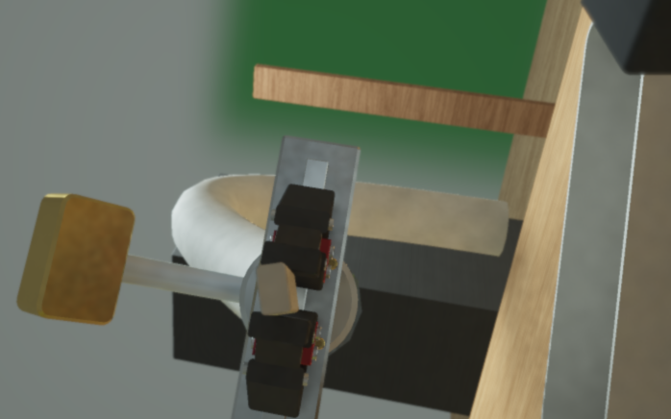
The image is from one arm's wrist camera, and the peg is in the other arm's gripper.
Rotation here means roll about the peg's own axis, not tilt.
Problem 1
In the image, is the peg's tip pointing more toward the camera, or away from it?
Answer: Toward

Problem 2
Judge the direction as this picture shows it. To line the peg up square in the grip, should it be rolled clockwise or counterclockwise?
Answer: Clockwise
